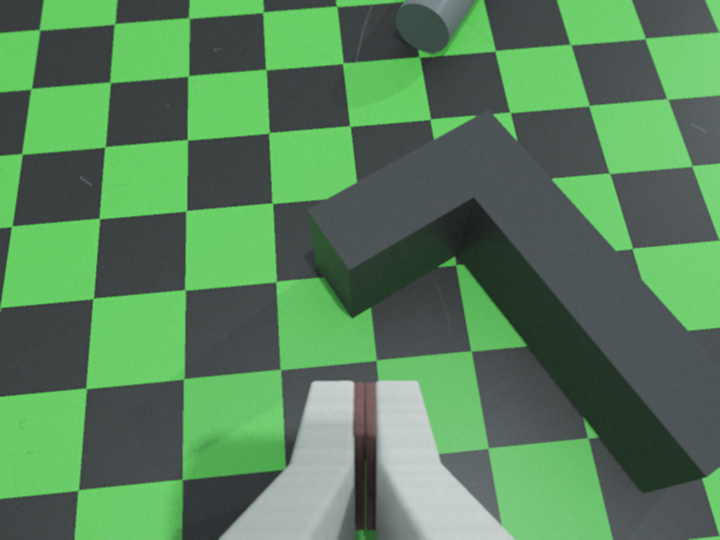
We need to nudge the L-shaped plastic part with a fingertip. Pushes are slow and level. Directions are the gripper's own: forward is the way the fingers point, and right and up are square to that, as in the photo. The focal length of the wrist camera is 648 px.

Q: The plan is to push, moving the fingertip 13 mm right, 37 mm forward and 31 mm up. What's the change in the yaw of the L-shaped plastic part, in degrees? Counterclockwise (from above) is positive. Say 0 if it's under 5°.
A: -32

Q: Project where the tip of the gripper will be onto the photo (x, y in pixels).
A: (420, 216)

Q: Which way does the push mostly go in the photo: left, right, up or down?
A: up

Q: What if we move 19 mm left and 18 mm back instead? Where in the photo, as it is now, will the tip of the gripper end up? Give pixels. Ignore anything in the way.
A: (257, 496)
